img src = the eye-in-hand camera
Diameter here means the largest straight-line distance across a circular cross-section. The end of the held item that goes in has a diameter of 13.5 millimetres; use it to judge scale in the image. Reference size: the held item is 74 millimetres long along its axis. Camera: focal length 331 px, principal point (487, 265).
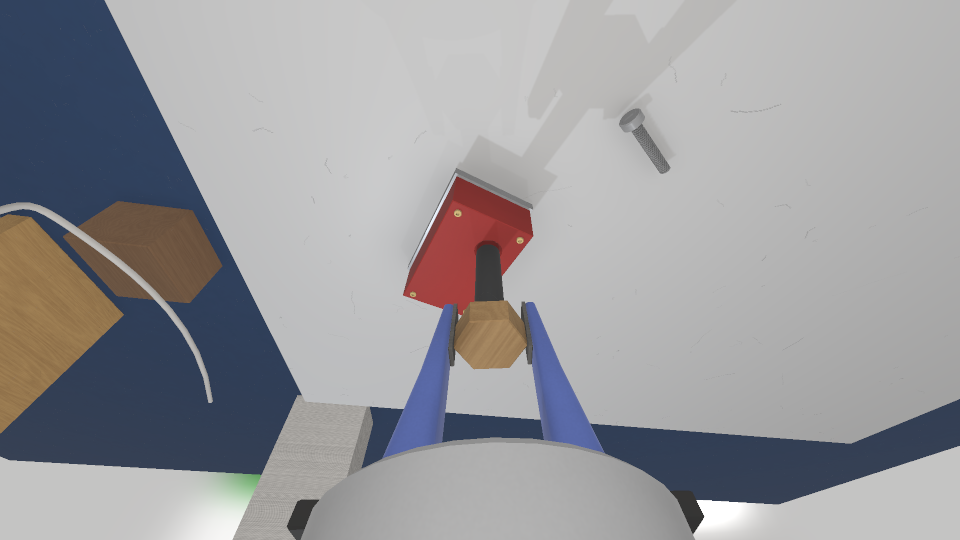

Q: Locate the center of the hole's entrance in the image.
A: (488, 251)

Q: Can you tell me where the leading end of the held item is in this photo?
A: (488, 253)

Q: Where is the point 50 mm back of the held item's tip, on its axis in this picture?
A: (489, 308)

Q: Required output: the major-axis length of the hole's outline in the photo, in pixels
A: 24 px

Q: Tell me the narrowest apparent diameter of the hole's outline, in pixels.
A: 18 px

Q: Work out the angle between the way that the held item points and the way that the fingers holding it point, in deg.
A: 0.0 degrees

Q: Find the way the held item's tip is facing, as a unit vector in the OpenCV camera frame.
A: [-0.01, -0.51, 0.86]

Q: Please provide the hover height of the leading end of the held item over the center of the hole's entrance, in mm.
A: 2.5 mm

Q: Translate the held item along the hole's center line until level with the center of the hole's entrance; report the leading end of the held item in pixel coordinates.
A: (488, 250)

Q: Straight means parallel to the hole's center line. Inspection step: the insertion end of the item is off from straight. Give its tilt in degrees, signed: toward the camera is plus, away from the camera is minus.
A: -11.9°

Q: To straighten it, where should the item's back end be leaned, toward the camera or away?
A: It should be leaned away from the camera.

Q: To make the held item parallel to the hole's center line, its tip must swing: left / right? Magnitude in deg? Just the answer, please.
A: Right, 1.3 degrees
